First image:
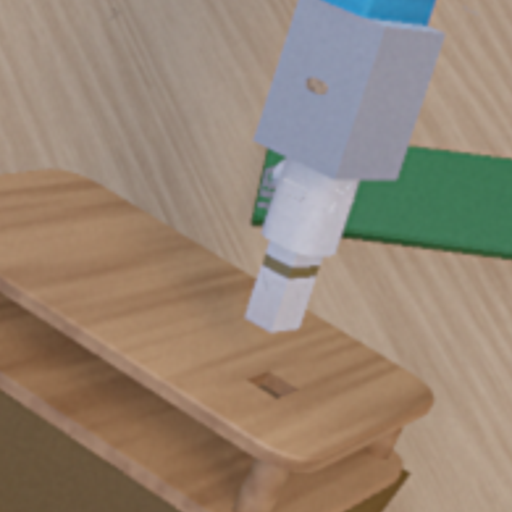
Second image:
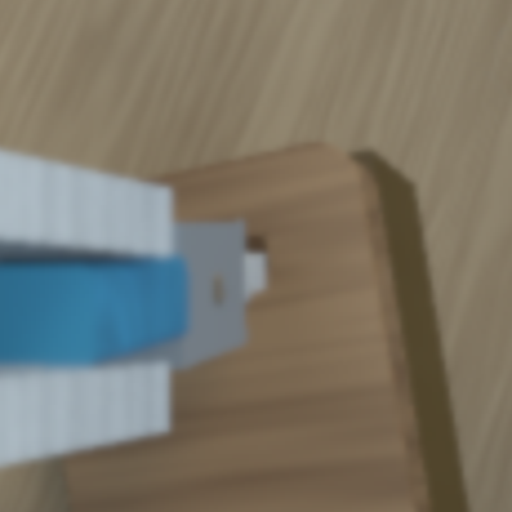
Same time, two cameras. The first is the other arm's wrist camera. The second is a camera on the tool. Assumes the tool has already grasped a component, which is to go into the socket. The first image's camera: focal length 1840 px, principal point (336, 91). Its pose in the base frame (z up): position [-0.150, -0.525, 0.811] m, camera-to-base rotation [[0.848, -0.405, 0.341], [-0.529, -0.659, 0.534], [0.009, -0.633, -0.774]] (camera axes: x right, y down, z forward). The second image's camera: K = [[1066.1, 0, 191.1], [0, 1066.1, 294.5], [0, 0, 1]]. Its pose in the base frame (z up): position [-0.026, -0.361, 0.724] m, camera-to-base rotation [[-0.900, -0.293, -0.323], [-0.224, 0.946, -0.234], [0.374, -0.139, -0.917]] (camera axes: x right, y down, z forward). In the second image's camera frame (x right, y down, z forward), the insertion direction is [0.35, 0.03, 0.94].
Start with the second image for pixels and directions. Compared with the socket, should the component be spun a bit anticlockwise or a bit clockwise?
anticlockwise
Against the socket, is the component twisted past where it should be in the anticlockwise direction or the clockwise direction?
clockwise
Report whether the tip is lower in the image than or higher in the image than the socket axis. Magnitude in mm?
Lower, 2 mm
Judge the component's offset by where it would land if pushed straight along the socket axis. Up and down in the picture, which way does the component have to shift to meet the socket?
Up
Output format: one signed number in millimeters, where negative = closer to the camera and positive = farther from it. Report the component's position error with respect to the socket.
-3
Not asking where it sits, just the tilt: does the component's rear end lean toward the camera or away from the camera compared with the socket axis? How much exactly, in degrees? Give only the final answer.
Toward, 2°
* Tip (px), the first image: (271, 323)
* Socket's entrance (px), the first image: (272, 384)
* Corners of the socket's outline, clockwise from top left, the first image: (245, 379), (269, 371), (299, 389), (276, 399)
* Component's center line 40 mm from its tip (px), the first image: (358, 60)
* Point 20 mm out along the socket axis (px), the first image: (328, 263)
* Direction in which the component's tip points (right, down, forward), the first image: [-0.31, 0.94, 0.17]
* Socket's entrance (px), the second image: (244, 256)
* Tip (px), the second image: (242, 271)
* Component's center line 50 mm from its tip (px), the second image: (96, 298)
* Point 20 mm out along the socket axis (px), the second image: (198, 246)
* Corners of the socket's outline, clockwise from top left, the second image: (219, 243), (264, 234), (270, 269), (224, 277)
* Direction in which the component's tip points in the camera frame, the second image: [0.34, -0.07, 0.94]
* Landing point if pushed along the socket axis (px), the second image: (260, 274)
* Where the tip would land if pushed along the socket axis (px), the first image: (248, 375)
